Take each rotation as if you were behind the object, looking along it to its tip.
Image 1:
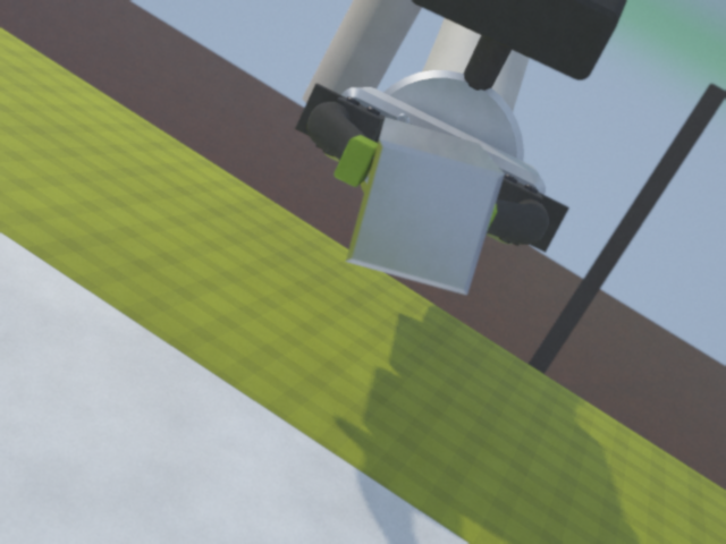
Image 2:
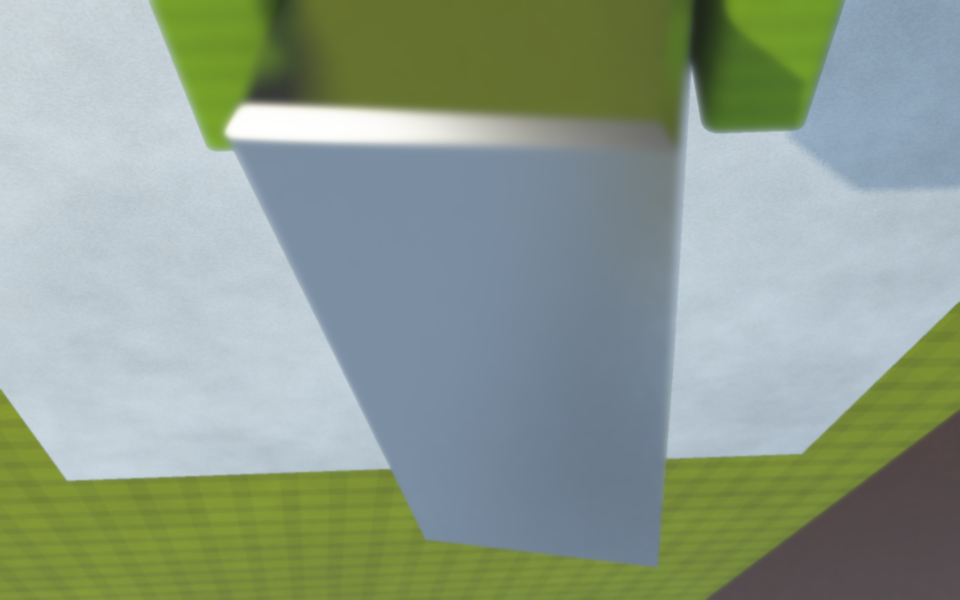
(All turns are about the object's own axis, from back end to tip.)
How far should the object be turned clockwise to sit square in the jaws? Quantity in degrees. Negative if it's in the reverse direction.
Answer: -10
